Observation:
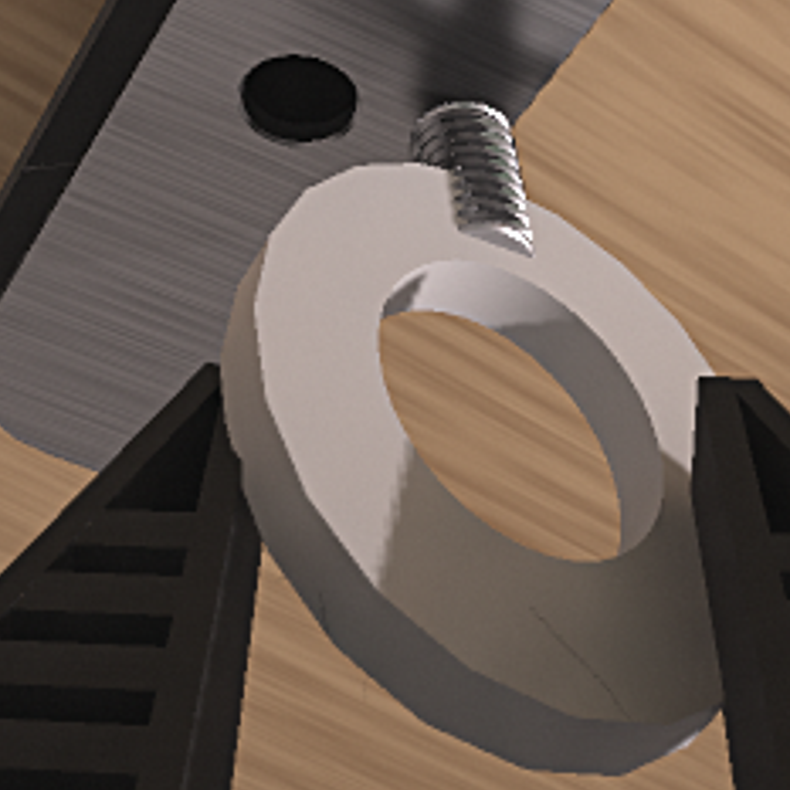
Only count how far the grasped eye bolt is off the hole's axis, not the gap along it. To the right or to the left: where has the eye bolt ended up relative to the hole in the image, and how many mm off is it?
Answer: To the right, 15.4 mm
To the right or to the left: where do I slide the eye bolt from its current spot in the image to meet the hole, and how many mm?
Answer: To the left, 15.4 mm
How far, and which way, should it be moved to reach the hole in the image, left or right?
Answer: 15.4 mm left
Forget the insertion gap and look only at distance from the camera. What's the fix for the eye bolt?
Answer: Move it toward the camera.
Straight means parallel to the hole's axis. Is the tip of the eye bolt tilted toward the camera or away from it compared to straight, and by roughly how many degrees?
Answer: Away from the camera, 4°
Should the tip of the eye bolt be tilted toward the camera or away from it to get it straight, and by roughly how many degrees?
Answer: Toward the camera, 4°
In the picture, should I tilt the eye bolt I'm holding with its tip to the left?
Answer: No
